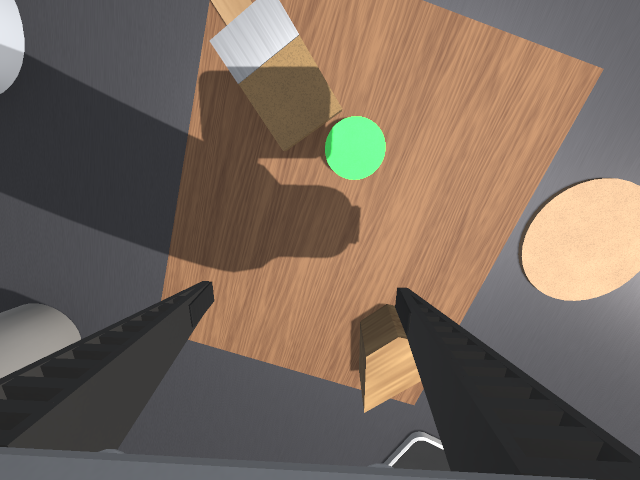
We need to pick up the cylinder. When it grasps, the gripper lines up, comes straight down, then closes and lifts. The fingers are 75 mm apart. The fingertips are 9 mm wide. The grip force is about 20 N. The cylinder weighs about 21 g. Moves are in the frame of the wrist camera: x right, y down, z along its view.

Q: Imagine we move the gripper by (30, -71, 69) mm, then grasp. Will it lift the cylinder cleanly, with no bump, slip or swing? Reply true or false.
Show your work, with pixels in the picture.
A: Open fingertips: (297, 163) and (412, 165)
Their height above the table: 4 mm
Way in: clear.
The fingers overlap it by 21 mm from their tips.
Width at the pads: 32 mm
Once gripped, the pads press on it about 20° from head-on.
Weight: about 21 g
Center of mass: (353, 149), 10 mm horizontally from the middle of where it's gripped
The pads can hold that.
Answer: true

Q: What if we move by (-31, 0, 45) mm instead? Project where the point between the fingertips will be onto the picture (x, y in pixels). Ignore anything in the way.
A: (253, 279)

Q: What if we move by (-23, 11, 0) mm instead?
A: (248, 321)

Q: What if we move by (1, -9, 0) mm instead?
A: (306, 273)

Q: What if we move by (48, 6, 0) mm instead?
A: (419, 308)
